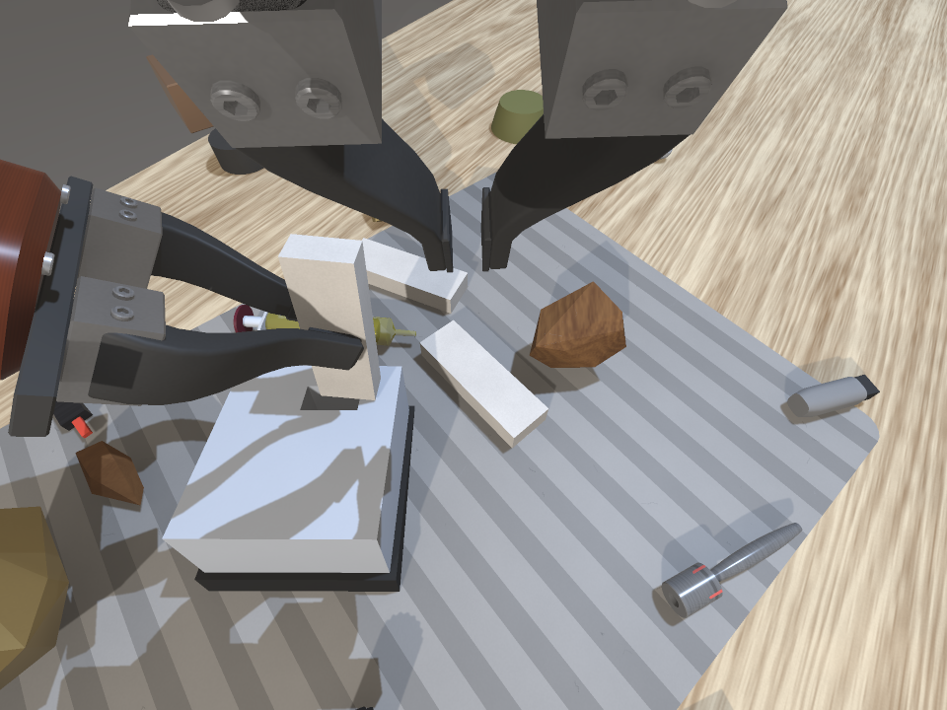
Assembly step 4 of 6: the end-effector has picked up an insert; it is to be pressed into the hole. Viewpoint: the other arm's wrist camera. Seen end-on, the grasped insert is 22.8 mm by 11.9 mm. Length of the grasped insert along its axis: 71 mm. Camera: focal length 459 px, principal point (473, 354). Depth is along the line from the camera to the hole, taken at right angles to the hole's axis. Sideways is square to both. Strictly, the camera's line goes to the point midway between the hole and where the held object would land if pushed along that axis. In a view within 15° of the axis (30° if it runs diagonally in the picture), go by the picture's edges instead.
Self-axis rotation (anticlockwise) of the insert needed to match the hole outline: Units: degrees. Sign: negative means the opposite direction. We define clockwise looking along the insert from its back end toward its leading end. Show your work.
Across its leading end, its midline runs from (324, 384) to (378, 389)
Matched to the hole, that would run from (324, 385) to (378, 387)
So it's rolled about 3° clockwise
=> 3
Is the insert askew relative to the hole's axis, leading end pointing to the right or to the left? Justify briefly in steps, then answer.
Leading end at (351, 386)
50 mm back along its center line: (332, 298)
If it were straight, that would be at (323, 295)
The difference has a component of 7.0 px to the right
At about 3.01 px/mm, that's 7.0 / 3.01 = 2.3 mm
Its back end leans asin(2.3 / 50) = 3° that way, so its leading end points to the left
=> Left
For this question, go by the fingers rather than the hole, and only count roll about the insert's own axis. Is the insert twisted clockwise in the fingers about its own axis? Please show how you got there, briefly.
Across its leading end, its midline runs from (324, 384) to (378, 389)
Square in the fingers, that would run from (324, 395) to (377, 378)
So it's rolled about 29° clockwise
=> Yes
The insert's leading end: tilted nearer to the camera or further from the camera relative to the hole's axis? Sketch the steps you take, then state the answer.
Leading end at (351, 386)
50 mm back along its center line: (332, 298)
If it were straight, that would be at (323, 295)
The difference has a component of 5.0 px nearer to the camera
At about 1.83 px/mm, that's 5.0 / 1.83 = 2.7 mm
Its back end leans asin(2.7 / 50) = 3° that way, so its leading end points further from the camera
=> Further
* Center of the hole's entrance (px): (332, 397)
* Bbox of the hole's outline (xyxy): [300, 385, 362, 410]
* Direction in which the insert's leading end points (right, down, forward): [-0.07, 0.66, 0.75]
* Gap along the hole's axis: 1.8 mm
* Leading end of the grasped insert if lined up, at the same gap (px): (331, 395)
